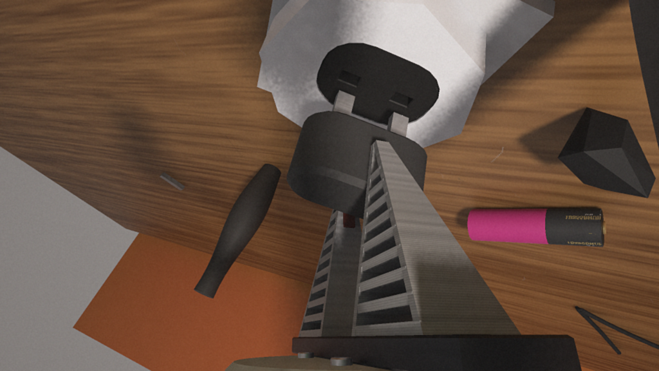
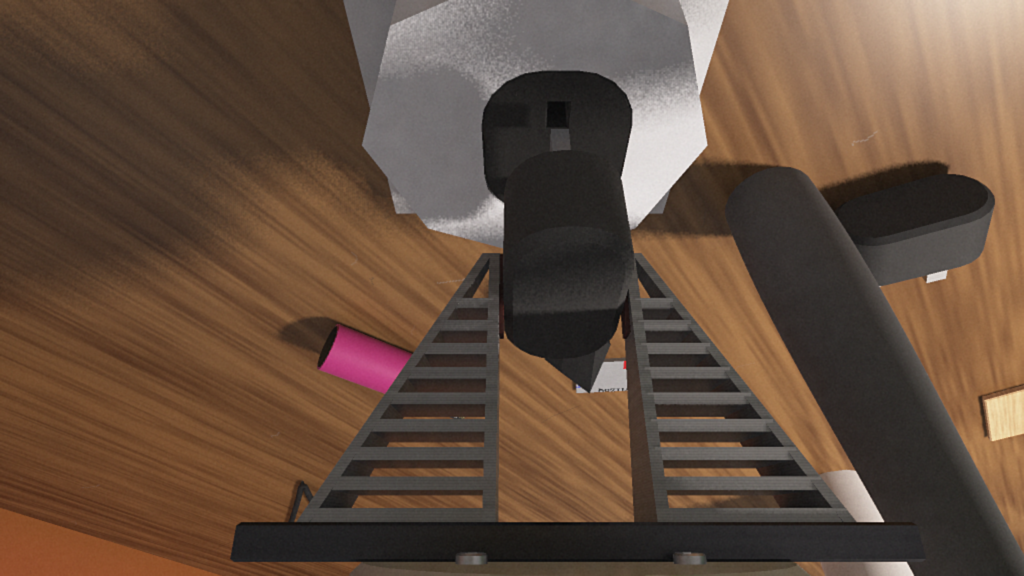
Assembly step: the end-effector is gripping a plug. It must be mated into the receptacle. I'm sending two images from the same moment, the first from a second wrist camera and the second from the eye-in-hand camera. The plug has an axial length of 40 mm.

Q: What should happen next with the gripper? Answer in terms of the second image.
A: It's lined up and straight, so push it straight in.
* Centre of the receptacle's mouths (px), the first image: (375, 89)
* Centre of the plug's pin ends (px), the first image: (372, 106)
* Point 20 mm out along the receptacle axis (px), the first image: (367, 131)
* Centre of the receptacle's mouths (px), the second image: (554, 152)
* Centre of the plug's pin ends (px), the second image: (556, 174)
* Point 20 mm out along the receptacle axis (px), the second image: (558, 208)
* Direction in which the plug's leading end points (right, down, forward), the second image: [0.00, -0.81, 0.59]
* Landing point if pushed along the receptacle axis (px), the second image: (554, 152)
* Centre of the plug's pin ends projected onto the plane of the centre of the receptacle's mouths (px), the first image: (376, 89)
